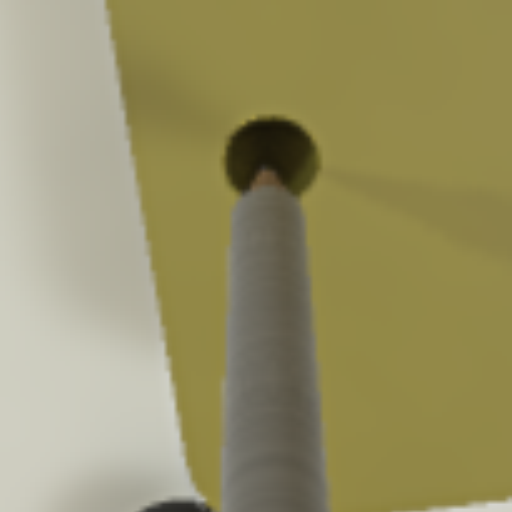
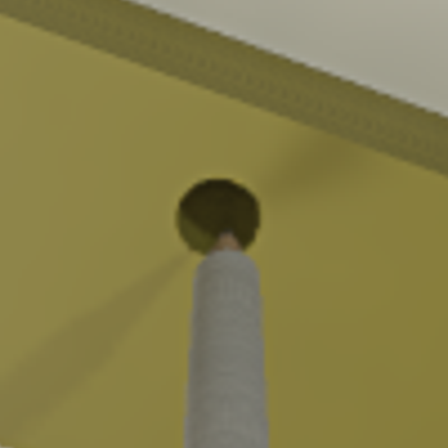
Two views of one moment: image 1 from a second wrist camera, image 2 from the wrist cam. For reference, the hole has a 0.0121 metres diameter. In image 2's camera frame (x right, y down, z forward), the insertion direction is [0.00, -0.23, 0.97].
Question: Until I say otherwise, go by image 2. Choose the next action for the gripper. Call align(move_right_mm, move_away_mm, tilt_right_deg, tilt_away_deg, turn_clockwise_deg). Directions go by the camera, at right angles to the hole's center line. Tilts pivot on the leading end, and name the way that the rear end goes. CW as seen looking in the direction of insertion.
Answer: align(-1.2, 0.0, 0, 0, 0)
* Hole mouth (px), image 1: (271, 162)
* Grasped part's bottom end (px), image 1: (266, 168)
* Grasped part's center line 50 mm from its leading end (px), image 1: (271, 365)
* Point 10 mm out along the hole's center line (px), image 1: (271, 191)
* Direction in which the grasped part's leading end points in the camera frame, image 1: [-0.01, -0.23, 0.97]
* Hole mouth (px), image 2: (218, 219)
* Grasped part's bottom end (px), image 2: (227, 231)
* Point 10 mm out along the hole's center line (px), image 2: (217, 245)
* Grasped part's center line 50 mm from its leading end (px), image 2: (226, 413)
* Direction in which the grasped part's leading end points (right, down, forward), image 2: [0.00, -0.24, 0.97]
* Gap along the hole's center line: 5 mm
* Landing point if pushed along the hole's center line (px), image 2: (227, 219)
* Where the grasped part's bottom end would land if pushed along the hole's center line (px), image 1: (266, 154)

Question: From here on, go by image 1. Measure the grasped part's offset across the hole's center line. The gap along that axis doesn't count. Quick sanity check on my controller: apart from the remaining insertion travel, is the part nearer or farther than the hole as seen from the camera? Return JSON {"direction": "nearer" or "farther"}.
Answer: {"direction": "nearer"}

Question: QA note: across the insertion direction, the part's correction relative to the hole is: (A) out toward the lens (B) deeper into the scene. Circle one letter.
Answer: B
